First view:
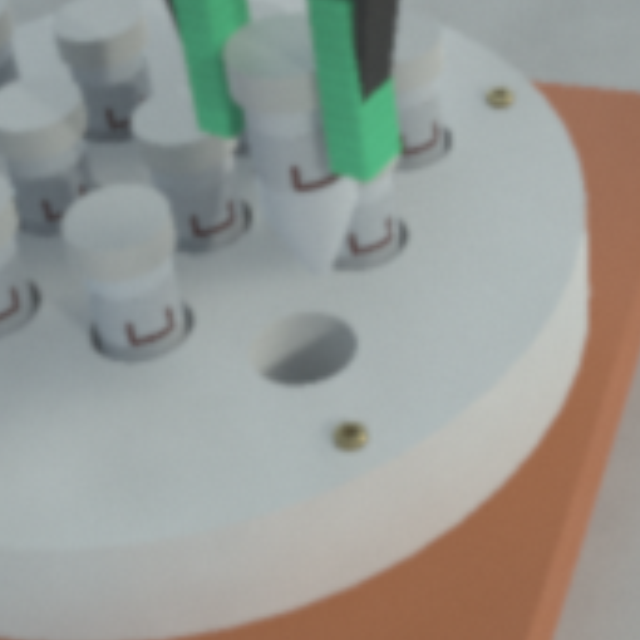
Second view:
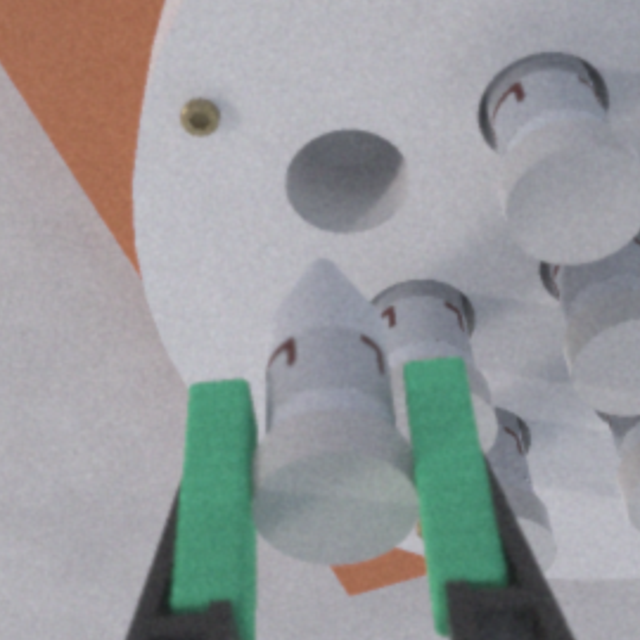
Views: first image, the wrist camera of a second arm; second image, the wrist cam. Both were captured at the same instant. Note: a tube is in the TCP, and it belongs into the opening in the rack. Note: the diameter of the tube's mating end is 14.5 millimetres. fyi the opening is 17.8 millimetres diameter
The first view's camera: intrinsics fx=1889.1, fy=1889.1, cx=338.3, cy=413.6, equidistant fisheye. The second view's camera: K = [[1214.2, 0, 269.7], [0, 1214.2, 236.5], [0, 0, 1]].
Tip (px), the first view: (319, 268)
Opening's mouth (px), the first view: (303, 348)
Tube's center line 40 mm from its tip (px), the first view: (285, 51)
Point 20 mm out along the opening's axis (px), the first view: (287, 251)
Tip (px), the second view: (321, 269)
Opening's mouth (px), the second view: (347, 183)
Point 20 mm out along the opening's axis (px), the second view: (355, 269)
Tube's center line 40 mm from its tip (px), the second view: (335, 502)
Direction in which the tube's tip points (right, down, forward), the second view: [0.00, -0.59, 0.81]
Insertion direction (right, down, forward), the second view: [0.00, -0.59, 0.81]
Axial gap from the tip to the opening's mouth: 16.9 mm
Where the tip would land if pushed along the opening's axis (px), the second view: (317, 197)
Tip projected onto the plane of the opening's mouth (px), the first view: (331, 349)
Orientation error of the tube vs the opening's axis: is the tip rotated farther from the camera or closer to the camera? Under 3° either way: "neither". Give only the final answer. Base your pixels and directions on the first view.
neither
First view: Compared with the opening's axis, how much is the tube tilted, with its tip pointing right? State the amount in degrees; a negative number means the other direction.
0
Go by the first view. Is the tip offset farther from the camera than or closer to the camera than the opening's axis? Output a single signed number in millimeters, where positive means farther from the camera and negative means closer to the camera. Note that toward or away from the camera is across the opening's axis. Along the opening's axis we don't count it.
-1.6
